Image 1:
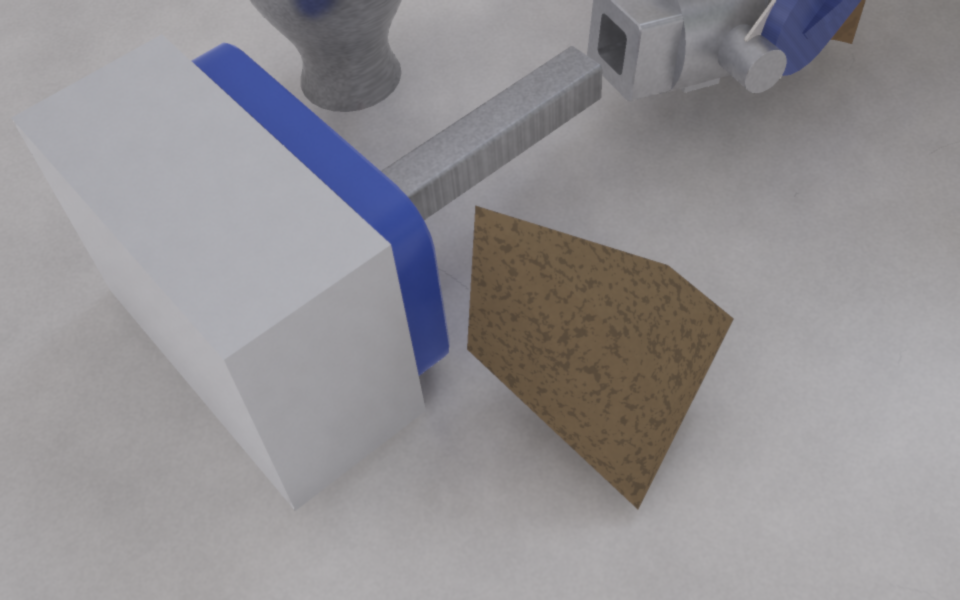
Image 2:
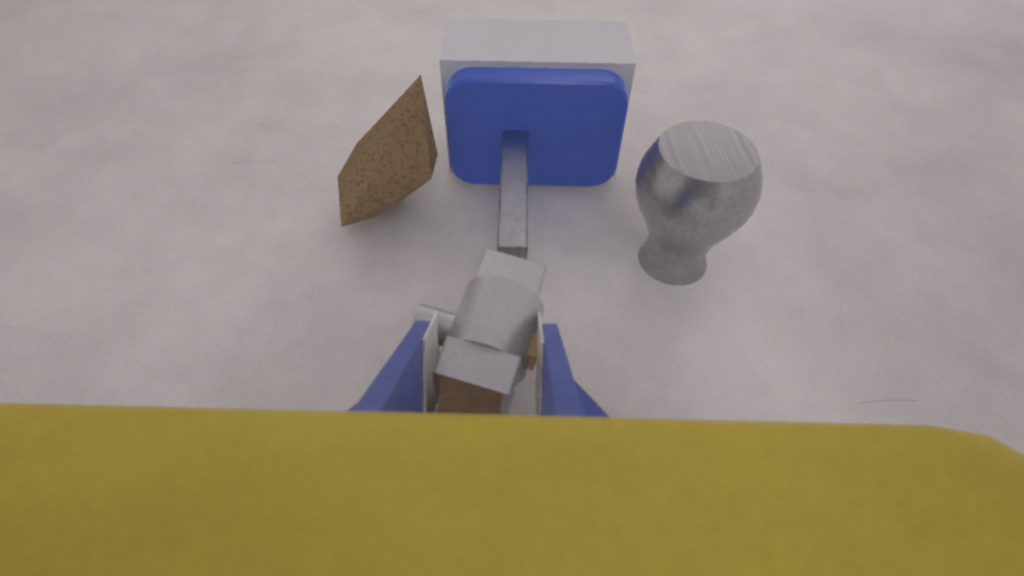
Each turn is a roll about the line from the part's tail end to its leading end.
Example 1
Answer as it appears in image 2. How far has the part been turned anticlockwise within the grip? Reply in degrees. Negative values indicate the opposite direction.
-3
